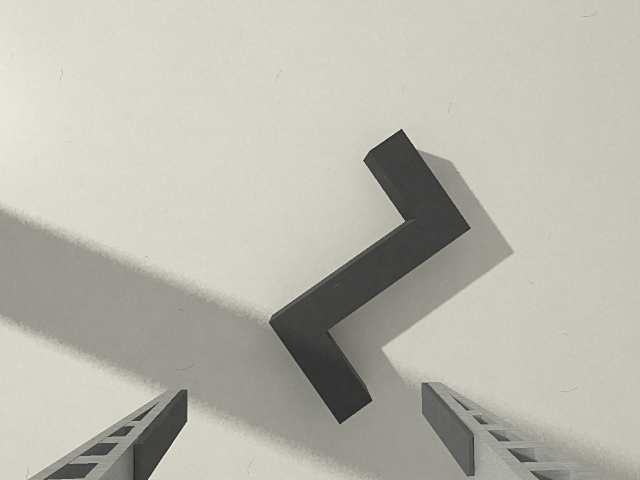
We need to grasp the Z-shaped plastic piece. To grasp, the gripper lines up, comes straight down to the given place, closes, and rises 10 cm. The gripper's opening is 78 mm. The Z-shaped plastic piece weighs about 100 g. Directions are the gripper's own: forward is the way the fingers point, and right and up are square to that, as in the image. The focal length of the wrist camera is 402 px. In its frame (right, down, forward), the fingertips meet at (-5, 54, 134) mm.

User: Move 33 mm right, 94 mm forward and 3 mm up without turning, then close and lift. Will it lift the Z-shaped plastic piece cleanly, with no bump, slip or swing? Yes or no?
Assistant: No

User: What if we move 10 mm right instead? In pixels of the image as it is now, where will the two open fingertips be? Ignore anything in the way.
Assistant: (219, 403) and (451, 397)

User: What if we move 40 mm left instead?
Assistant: (62, 408) and (301, 401)

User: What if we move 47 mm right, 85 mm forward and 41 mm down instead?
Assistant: (320, 417) and (461, 413)

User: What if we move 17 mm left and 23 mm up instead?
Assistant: (133, 337) and (368, 332)
